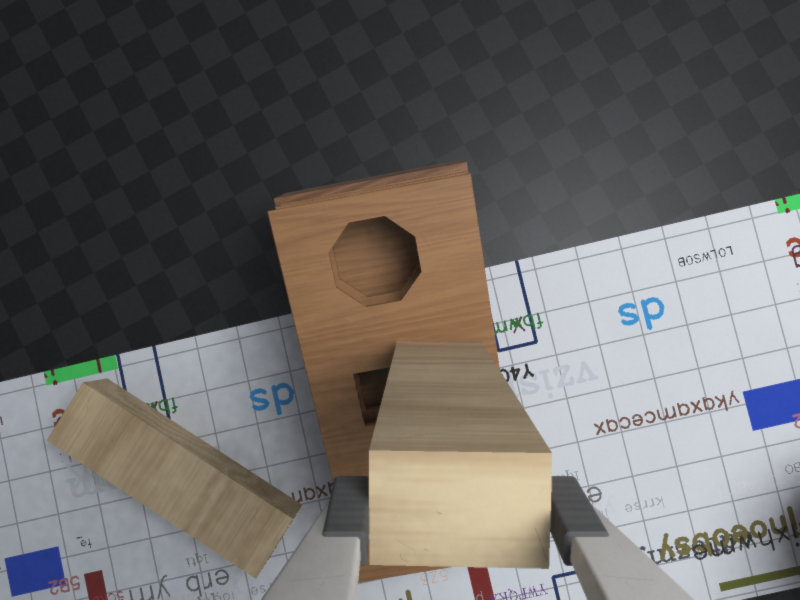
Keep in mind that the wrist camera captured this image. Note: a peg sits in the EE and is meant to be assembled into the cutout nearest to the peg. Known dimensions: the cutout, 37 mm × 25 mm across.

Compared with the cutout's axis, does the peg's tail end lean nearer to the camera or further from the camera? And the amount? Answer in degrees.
10° nearer

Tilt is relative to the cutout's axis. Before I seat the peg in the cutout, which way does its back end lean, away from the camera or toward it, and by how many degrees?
Toward the camera, by 10 degrees.

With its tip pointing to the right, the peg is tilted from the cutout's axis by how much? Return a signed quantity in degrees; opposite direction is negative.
2

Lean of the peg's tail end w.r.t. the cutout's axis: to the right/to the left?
left

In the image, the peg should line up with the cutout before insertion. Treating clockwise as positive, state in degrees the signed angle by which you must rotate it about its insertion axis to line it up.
-10°

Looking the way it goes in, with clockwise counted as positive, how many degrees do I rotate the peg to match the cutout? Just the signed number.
-10

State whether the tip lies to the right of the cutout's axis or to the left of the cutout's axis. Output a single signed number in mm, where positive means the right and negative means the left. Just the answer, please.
17.1

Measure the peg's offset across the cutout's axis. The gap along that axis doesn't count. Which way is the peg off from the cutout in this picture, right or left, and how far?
Right, 17.1 mm

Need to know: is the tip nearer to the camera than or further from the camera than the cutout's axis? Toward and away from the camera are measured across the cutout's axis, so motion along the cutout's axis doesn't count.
nearer

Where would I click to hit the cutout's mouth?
[401, 393]

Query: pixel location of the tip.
[439, 369]

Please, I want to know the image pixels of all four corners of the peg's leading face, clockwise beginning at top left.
[397, 341], [482, 342], [481, 397], [396, 396]

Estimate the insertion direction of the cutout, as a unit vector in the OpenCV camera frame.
[-0.01, -0.26, 0.97]

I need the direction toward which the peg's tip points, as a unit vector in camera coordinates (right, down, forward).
[0.04, -0.09, 1.00]

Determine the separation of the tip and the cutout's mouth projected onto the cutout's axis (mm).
4.0

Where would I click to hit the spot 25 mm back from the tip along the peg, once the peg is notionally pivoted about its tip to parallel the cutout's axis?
[444, 394]

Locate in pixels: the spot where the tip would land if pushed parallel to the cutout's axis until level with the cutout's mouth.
[438, 366]

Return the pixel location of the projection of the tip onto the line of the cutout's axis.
[401, 397]
